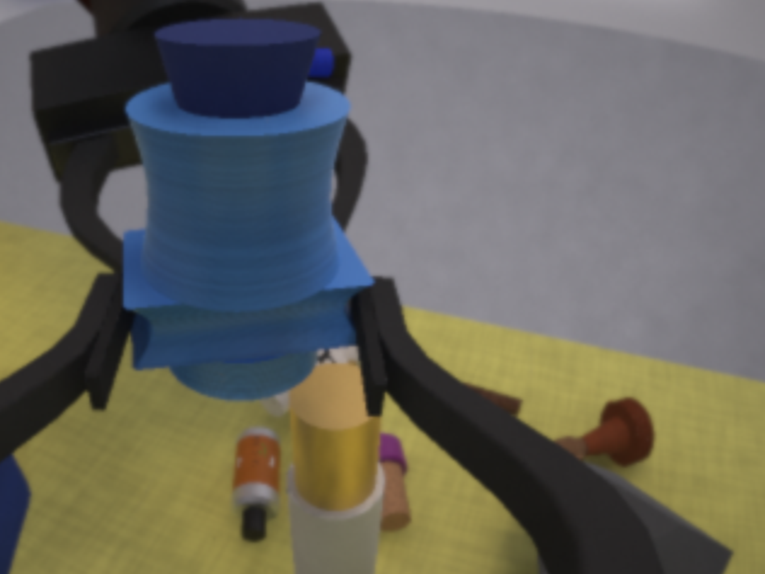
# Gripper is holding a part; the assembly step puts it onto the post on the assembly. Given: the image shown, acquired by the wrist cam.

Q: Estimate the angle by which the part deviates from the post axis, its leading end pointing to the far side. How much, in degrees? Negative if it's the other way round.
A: -4
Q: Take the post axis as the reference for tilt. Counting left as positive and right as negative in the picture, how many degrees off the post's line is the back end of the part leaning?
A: -4°
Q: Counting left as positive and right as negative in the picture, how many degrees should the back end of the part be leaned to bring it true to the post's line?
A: 4°
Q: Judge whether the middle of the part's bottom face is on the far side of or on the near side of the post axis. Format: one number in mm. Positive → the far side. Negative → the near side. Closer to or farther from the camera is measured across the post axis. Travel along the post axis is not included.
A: -12.9
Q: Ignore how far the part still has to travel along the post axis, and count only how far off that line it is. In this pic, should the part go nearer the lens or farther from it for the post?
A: Farther
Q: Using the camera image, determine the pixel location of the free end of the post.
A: [335, 394]
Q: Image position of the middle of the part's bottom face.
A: [242, 350]
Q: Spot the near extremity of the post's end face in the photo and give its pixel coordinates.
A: [340, 429]
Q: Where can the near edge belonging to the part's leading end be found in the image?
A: [240, 402]
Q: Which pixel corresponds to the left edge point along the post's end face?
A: [288, 397]
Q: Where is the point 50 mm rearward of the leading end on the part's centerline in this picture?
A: [238, 89]
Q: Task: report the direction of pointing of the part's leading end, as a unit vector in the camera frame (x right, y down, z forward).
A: [-0.02, 0.85, 0.53]
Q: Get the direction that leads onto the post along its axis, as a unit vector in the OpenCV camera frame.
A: [0.05, 0.81, 0.58]
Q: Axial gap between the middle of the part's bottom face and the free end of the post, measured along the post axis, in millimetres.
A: 26.5 mm
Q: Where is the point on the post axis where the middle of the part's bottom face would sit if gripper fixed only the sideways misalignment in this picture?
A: [335, 303]
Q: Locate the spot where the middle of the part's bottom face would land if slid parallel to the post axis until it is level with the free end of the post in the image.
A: [253, 441]
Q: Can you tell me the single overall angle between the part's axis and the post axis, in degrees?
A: 6 degrees
